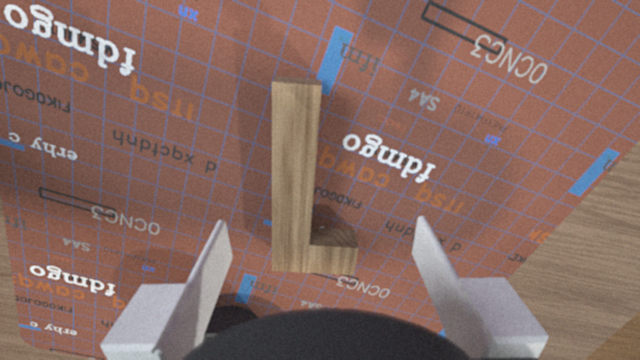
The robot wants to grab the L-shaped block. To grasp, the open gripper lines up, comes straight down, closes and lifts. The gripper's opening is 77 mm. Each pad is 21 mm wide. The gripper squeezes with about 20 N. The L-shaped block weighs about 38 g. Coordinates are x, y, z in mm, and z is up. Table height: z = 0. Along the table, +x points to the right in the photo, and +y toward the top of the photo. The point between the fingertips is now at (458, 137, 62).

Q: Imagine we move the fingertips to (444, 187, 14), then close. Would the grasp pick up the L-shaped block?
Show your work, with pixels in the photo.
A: Open fingertips: (212, 93) and (371, 90)
Their height above the table: 14 mm
Way in: clear.
The fingers overlap it by 5 mm from their tips.
Width at the pads: 23 mm
Once gripped, the pads press on it head-on.
Weight: about 38 g
Center of mass: (302, 200), 63 mm horizontally from the middle of where it's gripped
The pads can hold that.
Answer: Yes

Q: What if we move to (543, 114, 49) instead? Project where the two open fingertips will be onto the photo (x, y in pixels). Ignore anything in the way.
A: (415, 257) and (571, 254)

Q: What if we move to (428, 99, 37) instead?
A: (198, 264) and (337, 261)

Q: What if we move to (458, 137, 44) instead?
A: (239, 215) and (403, 211)

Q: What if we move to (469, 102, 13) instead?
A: (276, 232) and (399, 229)

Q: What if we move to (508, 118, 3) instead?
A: (338, 202) and (460, 200)

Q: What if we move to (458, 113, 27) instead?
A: (252, 232) and (389, 229)

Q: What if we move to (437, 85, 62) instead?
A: (203, 320) and (357, 317)

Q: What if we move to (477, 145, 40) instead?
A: (280, 196) and (443, 192)
